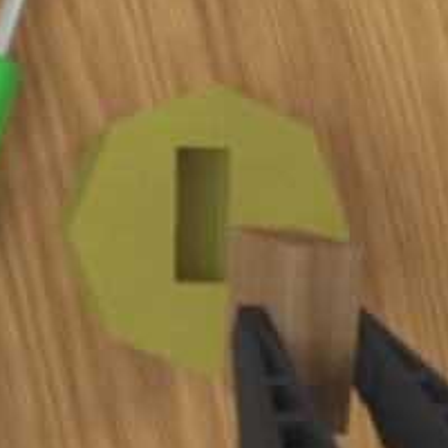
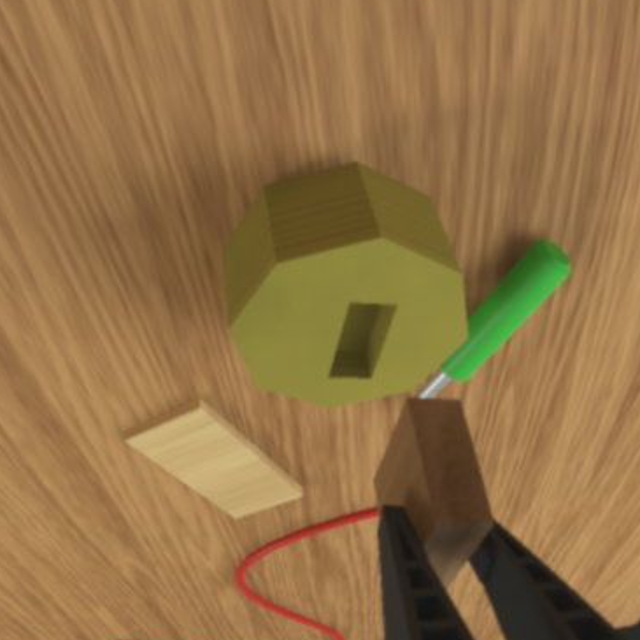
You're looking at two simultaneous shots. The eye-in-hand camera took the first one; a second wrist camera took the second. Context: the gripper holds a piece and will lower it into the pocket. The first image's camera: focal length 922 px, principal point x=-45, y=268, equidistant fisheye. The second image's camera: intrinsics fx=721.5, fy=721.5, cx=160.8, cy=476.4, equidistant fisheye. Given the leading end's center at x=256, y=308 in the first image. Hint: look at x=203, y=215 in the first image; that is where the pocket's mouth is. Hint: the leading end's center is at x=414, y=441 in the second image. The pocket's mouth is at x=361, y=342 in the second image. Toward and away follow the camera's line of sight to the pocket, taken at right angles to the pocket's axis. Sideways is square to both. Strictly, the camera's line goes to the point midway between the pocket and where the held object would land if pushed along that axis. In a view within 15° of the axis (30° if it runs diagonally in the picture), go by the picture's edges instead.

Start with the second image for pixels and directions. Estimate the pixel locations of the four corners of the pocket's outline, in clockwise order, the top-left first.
x=349, y=302, x=398, y=304, x=371, y=378, x=328, y=377
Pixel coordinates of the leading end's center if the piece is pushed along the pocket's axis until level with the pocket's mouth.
x=380, y=301
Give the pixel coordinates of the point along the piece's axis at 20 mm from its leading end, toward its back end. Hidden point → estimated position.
x=431, y=519
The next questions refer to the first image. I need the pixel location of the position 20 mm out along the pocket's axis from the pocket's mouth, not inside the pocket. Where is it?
x=228, y=216
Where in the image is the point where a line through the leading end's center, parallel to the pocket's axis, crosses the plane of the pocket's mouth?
x=196, y=287
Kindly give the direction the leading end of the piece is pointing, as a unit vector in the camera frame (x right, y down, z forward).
[-0.02, -0.14, 0.99]
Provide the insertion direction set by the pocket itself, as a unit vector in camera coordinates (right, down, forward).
[0.00, -0.07, 1.00]
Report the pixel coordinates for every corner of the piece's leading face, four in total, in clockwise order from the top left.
x=228, y=226, x=290, y=226, x=281, y=385, x=220, y=388
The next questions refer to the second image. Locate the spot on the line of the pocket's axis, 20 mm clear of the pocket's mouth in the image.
x=374, y=402
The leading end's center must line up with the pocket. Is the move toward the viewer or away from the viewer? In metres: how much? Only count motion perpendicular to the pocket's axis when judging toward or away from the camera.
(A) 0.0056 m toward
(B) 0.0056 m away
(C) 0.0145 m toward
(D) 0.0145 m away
D
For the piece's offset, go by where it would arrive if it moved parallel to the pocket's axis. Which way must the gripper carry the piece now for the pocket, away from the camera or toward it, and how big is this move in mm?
Away from the camera, 14.5 mm.
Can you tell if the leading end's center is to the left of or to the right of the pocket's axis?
right
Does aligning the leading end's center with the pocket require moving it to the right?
no
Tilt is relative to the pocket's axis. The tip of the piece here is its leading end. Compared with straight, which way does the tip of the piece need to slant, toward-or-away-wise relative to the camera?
Toward the camera
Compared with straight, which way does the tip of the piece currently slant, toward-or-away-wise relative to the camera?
Away from the camera
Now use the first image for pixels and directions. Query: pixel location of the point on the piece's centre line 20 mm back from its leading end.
x=297, y=330
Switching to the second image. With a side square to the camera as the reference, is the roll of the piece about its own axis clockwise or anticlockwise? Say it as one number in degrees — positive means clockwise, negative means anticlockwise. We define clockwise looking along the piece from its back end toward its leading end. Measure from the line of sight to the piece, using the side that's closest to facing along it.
24
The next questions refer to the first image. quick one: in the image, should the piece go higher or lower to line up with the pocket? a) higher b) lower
a
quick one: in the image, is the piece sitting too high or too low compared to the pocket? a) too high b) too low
b
